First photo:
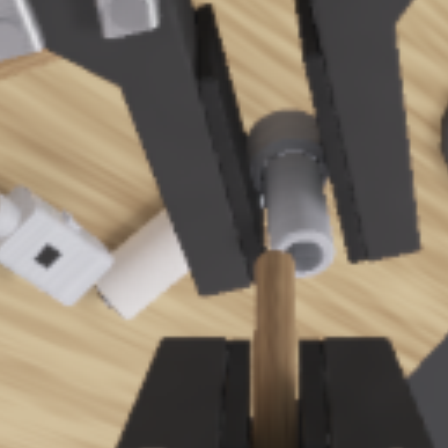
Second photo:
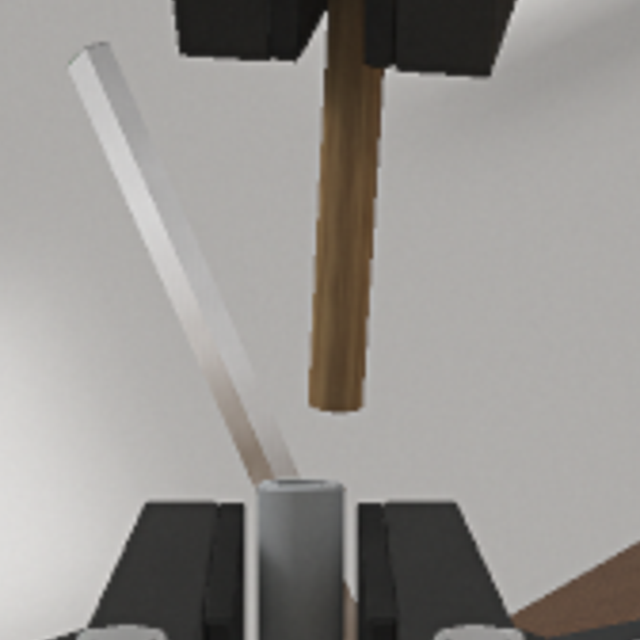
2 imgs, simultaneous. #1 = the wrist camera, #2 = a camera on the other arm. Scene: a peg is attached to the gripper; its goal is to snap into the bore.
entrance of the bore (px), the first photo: (303, 256)
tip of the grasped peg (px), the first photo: (275, 266)
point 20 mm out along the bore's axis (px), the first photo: (320, 371)
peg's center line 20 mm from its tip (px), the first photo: (275, 361)
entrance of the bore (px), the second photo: (300, 482)
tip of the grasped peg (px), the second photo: (335, 404)
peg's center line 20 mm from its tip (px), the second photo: (348, 171)
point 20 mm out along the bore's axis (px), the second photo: (300, 260)
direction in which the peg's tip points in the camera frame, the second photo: [-0.05, 0.92, 0.40]
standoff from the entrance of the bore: 7.6 mm
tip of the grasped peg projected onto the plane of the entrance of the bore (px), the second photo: (335, 491)
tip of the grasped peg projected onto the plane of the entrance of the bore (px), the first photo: (269, 224)
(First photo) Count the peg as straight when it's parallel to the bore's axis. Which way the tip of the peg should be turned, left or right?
It should be turned to the left.
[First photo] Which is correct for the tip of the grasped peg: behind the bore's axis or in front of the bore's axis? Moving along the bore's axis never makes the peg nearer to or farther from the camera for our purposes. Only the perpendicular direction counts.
in front
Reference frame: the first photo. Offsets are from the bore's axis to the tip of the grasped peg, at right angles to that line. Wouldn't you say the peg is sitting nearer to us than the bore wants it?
Yes
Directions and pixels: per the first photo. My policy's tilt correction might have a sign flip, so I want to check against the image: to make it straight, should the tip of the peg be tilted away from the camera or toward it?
The tip should be tilted toward the camera.
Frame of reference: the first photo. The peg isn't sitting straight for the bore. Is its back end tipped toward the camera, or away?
Toward
